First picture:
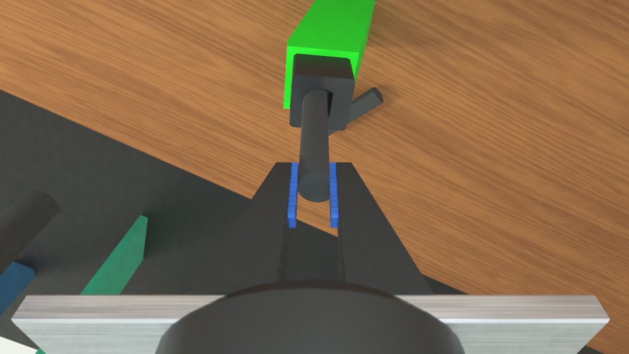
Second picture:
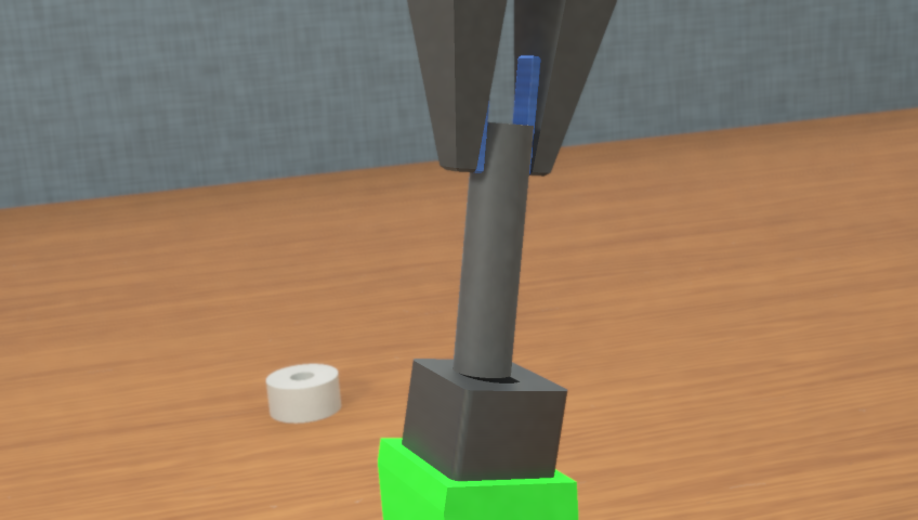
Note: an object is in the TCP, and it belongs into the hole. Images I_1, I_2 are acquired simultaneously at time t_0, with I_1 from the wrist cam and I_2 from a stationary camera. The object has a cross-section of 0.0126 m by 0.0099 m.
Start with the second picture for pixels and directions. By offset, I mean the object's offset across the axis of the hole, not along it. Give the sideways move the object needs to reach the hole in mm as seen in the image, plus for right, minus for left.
+2 mm
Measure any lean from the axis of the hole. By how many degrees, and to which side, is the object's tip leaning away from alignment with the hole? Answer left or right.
3 degrees, right
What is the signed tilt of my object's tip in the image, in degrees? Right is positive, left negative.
3°
